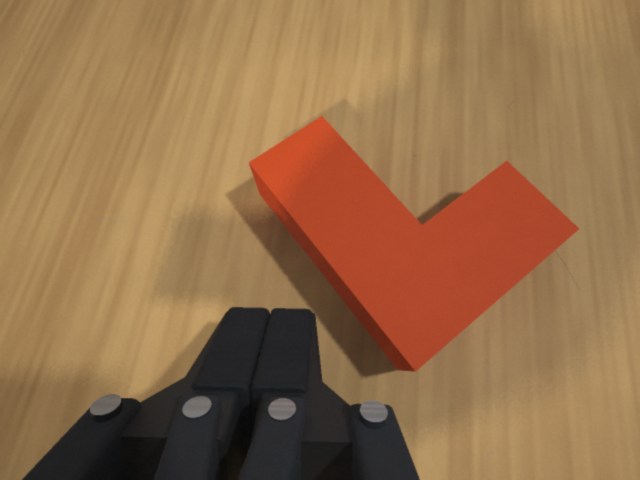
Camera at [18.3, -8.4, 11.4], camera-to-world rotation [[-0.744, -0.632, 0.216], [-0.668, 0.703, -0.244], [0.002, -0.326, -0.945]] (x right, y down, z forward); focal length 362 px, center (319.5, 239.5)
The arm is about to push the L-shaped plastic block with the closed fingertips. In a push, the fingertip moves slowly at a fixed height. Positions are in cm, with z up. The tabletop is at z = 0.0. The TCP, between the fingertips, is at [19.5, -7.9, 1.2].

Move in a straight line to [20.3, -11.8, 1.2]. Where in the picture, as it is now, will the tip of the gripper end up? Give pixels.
[345, 227]

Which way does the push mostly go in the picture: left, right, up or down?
up

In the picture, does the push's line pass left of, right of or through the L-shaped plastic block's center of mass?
Left of it

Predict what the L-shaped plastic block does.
It slides, and turns clockwise by about 25° (seen from above).
